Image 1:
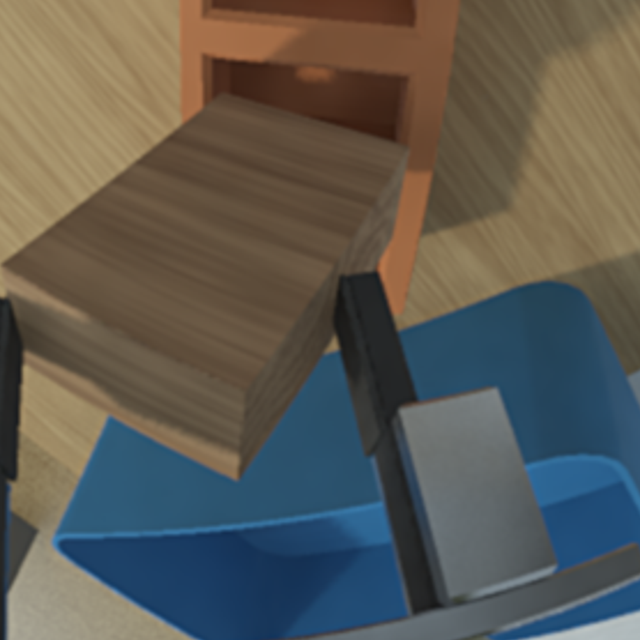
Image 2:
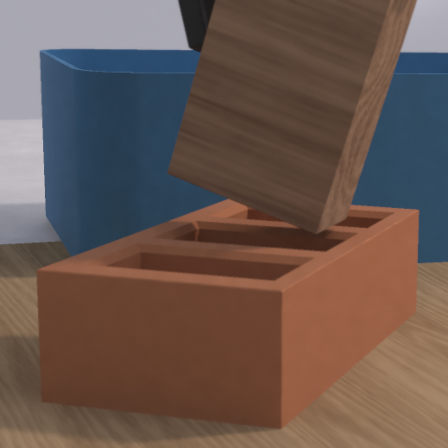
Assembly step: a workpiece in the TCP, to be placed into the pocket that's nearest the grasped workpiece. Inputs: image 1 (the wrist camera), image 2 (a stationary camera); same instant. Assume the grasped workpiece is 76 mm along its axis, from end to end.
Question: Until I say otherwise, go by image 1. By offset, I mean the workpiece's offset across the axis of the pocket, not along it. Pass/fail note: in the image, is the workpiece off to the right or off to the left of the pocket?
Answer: Off to the right
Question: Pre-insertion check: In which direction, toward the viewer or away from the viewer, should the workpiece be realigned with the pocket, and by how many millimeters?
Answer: Toward the viewer, 6.6 mm
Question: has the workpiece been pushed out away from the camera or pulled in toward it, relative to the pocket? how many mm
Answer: pushed out away from the camera, 6.6 mm
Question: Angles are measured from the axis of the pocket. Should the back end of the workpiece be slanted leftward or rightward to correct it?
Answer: It should be slanted rightward.
